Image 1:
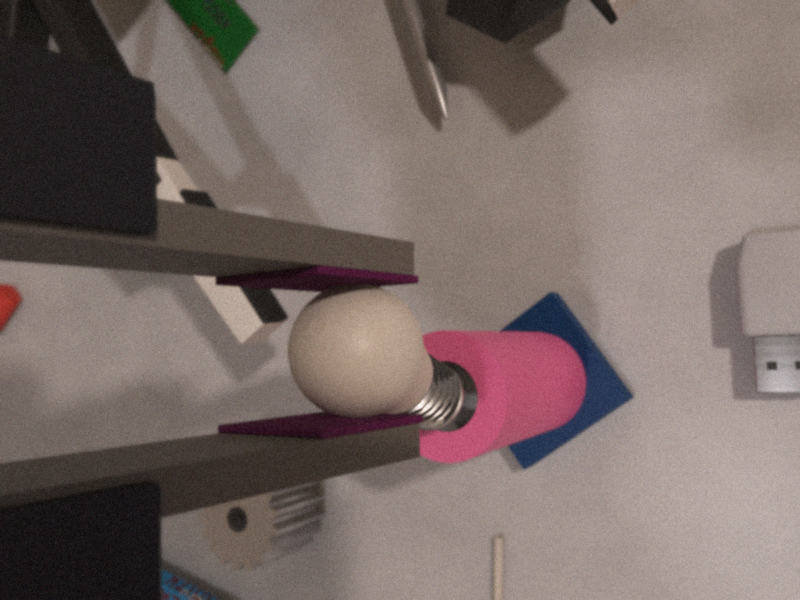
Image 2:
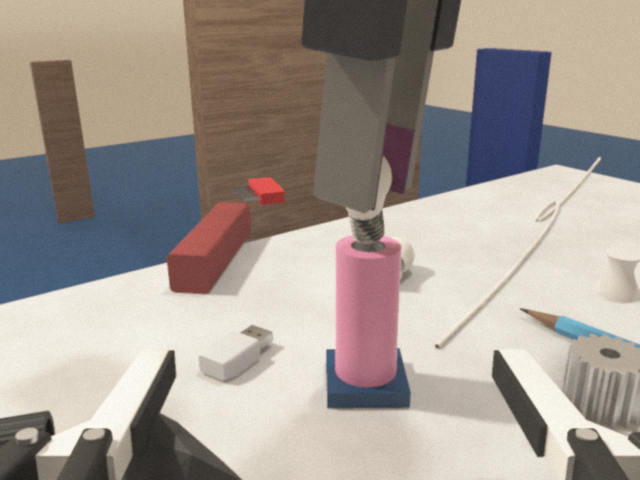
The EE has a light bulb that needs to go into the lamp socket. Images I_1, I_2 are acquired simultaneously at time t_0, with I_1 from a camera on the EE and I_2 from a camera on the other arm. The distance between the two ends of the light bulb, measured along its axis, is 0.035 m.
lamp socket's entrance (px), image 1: (444,396)
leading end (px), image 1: (434,398)
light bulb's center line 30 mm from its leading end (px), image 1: (336,338)
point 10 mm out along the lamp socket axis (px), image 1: (419,400)
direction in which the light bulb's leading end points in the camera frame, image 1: [0.50, 0.38, 0.78]
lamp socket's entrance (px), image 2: (368,245)
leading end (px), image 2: (368,234)
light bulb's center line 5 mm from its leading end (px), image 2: (367,223)
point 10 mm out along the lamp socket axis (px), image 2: (368,219)
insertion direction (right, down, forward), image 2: [0.01, 0.93, 0.36]
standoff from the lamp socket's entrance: 4 mm
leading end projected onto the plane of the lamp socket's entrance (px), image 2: (368,245)
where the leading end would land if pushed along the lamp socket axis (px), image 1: (445,396)

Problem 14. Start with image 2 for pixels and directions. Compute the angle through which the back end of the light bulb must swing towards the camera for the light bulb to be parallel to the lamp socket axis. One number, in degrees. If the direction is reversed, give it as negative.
-19.8

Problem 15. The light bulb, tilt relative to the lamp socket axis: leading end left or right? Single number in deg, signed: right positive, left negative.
6.8

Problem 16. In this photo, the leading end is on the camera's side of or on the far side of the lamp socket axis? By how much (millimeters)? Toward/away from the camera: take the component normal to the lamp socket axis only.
0 mm

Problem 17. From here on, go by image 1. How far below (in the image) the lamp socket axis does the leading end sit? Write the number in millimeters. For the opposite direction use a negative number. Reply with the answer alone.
0
